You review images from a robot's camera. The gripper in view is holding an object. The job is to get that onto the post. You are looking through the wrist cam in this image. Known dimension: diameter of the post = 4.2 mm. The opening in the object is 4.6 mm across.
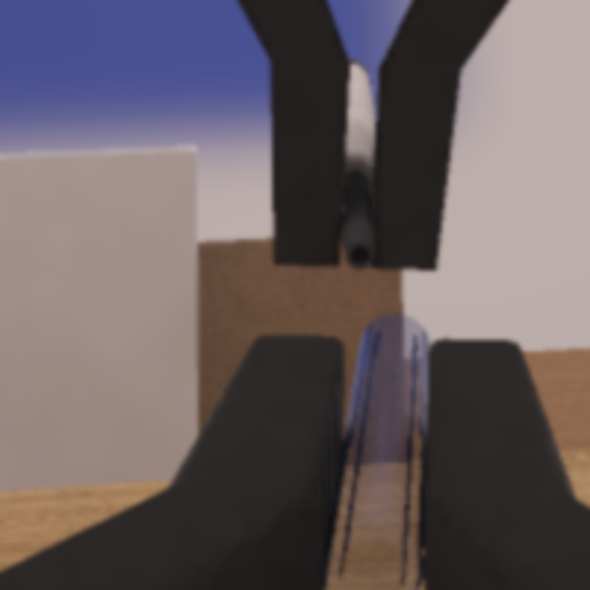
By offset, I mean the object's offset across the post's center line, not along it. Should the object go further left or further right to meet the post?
left
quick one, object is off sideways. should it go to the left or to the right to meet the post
to the left
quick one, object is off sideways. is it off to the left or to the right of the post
to the right
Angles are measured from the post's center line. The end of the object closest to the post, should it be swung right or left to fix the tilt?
It should be swung left.
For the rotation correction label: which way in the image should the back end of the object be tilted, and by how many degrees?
Right, 5.3°
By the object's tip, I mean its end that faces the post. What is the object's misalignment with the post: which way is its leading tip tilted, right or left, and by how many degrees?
Right, 5.3 degrees
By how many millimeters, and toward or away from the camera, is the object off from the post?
4 mm away from the camera.
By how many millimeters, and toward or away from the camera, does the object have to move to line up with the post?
4 mm toward the camera.
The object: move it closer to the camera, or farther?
Closer
